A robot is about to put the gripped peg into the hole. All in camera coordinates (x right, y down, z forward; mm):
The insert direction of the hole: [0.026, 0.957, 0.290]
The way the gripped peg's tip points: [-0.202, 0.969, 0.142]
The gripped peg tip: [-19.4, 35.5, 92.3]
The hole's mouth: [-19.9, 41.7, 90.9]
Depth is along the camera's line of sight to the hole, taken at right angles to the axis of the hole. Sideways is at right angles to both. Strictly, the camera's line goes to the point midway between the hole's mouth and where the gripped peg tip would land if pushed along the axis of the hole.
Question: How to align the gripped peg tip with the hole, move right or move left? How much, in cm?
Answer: Left, 0.14 cm
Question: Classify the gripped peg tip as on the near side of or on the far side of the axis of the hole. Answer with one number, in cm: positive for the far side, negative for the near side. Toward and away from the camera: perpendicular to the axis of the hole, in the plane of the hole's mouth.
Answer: 0.29
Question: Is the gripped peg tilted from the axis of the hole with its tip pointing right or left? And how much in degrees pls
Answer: Left, 15 degrees
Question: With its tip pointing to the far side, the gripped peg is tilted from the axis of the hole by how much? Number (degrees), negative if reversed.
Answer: -5
